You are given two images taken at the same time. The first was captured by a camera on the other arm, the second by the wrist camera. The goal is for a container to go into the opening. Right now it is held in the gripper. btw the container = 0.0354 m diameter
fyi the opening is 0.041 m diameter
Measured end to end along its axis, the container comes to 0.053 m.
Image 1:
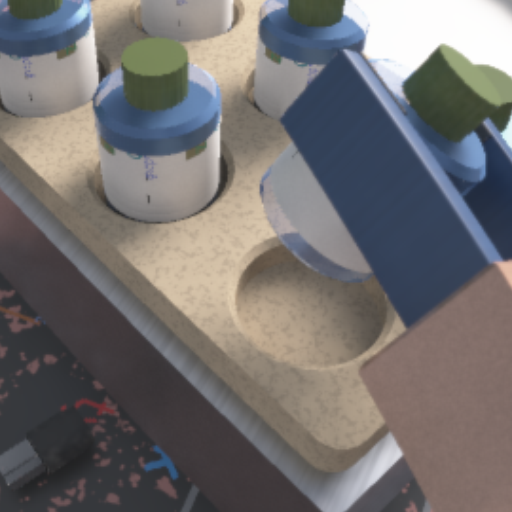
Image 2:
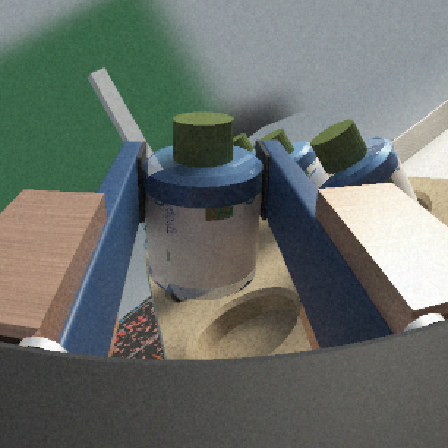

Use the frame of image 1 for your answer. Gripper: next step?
Swing the container's rear end 29 degrees left and 13 degrees to the near side, pivoting on its lower end. Shift the container 2.5 mm right. Then slide it straight in.
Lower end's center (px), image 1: (316, 226)
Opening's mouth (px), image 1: (312, 296)
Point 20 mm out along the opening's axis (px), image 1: (322, 248)
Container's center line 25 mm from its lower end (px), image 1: (384, 158)
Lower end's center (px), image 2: (202, 271)
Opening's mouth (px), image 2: (241, 328)
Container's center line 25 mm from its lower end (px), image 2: (202, 205)
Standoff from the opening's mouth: 25.6 mm
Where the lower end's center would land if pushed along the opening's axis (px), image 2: (238, 324)
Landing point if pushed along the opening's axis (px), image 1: (304, 289)
